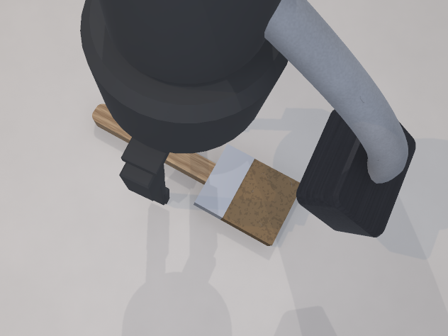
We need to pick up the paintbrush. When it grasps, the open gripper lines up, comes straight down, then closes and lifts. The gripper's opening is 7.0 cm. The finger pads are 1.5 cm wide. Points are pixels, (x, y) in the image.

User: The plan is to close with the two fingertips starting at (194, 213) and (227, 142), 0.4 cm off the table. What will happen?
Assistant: It's held firmly, and lifts cleanly.
